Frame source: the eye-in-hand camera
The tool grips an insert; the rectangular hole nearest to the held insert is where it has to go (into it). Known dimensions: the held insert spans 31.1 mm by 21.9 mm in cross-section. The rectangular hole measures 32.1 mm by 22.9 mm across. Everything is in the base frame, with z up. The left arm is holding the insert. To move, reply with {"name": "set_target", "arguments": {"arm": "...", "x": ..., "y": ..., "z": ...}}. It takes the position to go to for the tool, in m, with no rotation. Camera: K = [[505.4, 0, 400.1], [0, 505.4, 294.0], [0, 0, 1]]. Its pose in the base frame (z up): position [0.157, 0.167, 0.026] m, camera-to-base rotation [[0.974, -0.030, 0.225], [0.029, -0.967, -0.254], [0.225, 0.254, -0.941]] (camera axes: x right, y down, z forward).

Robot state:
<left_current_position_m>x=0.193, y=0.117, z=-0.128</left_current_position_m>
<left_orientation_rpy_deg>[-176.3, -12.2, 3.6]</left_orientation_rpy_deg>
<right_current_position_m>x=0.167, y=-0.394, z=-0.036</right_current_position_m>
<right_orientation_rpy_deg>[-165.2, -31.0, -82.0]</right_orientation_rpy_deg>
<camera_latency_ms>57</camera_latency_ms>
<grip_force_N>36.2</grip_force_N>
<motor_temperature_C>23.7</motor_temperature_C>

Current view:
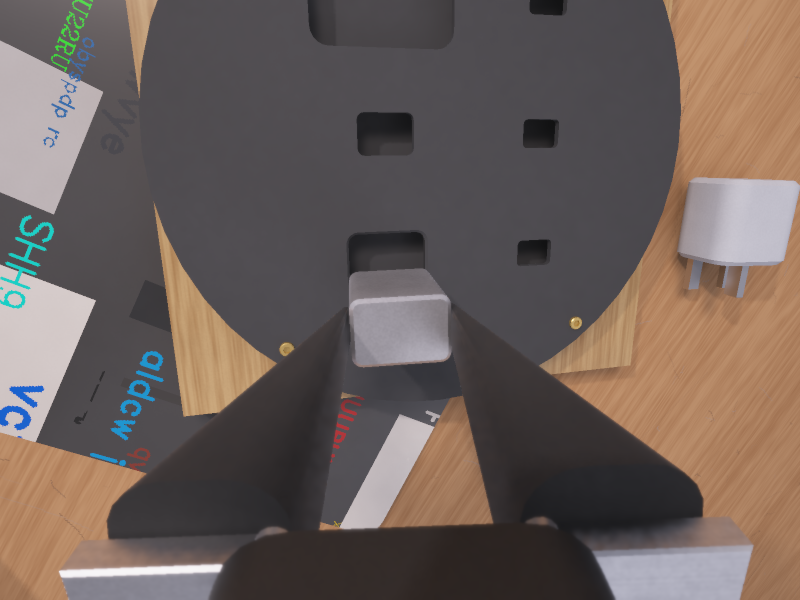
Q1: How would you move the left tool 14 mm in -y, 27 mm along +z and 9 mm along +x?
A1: {"name": "set_target", "arguments": {"arm": "left", "x": 0.202, "y": 0.103, "z": -0.101}}
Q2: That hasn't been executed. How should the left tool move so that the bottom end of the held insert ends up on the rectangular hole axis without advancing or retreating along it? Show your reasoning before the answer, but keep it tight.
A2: Now at x=0.193, y=0.117, z=-0.128
Move by x=0.002, y=0.011, z=0.000
x: 0.193 + 0.002 = 0.195
y: 0.117 + 0.011 = 0.128
z: -0.128 + 0.000 = -0.128
Answer: {"name": "set_target", "arguments": {"arm": "left", "x": 0.195, "y": 0.128, "z": -0.128}}
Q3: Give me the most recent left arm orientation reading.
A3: [-176.3, -12.2, 3.6]
